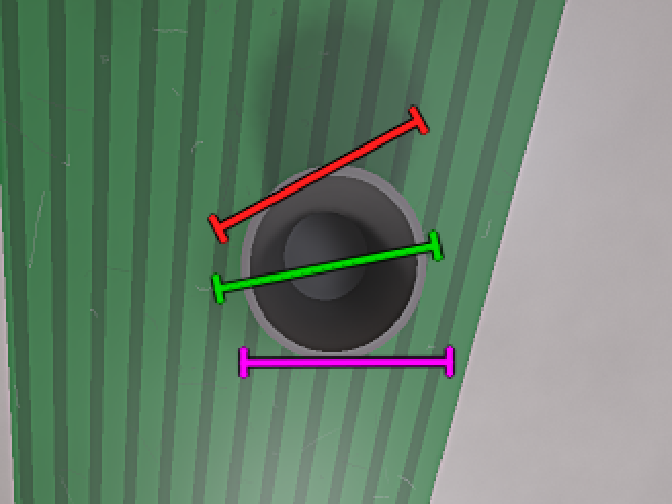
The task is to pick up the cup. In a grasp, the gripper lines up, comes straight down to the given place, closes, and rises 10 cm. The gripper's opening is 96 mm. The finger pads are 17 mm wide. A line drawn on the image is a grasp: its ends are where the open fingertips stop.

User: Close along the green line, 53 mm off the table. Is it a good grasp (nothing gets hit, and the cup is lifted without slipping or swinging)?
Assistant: Yes
